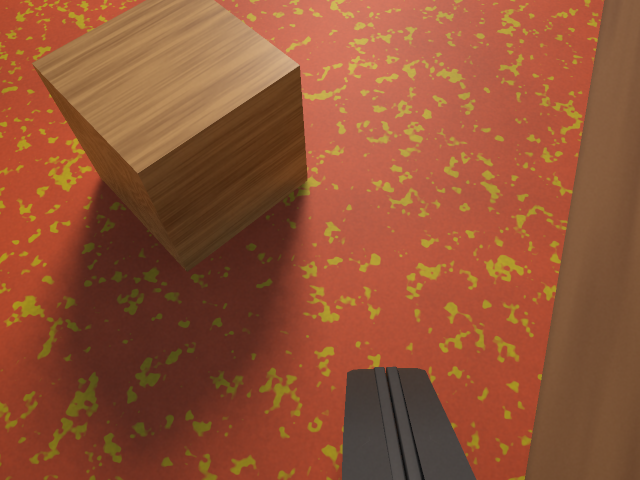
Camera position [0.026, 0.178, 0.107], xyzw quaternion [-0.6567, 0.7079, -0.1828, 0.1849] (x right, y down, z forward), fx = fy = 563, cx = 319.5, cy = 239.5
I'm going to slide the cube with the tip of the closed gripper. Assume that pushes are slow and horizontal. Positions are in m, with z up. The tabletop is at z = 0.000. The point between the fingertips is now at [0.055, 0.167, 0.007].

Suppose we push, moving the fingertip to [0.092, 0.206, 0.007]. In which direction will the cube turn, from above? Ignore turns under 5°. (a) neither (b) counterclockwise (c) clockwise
c

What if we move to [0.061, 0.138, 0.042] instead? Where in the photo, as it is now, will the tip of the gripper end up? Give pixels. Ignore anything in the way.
[616, 239]
